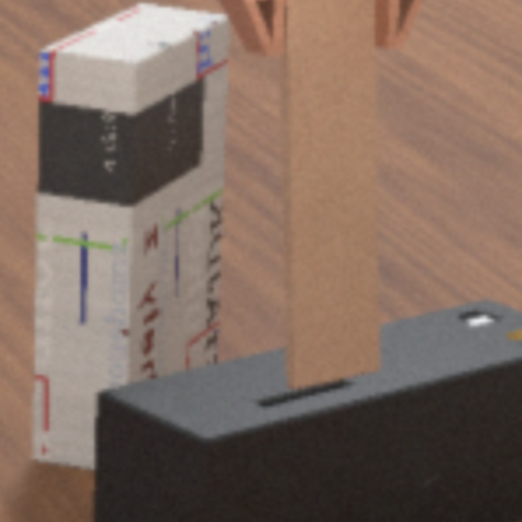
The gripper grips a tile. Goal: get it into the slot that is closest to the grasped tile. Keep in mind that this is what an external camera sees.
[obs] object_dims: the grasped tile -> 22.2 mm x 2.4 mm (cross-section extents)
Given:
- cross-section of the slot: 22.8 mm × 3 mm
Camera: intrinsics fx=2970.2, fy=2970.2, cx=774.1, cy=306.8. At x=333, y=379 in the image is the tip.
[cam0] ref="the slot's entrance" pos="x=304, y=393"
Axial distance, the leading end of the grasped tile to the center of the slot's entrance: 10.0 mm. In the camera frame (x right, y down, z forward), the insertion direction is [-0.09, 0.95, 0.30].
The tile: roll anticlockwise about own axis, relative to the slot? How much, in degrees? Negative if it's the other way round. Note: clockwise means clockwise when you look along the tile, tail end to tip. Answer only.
1

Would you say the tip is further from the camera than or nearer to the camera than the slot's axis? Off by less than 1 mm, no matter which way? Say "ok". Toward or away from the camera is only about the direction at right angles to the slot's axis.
nearer

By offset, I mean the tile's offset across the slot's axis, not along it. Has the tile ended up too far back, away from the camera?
No

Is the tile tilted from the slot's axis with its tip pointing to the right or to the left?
right

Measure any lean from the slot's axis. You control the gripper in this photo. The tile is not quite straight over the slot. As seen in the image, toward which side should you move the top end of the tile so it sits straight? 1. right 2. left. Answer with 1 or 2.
1

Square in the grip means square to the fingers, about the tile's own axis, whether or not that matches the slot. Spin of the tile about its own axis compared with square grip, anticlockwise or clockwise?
anticlockwise

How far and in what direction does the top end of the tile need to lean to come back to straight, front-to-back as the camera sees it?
7° toward the camera

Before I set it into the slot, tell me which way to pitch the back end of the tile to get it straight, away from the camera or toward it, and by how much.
Toward the camera by 7°

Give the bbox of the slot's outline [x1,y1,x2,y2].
[255, 380, 351, 406]

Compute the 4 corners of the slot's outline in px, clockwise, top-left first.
x=255, y=402, x=342, y=380, x=351, y=384, x=265, y=406

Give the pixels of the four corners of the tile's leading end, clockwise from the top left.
x=286, y=387, x=371, y=368, x=380, y=370, x=294, y=389

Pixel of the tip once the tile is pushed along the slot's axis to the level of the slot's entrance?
x=331, y=427
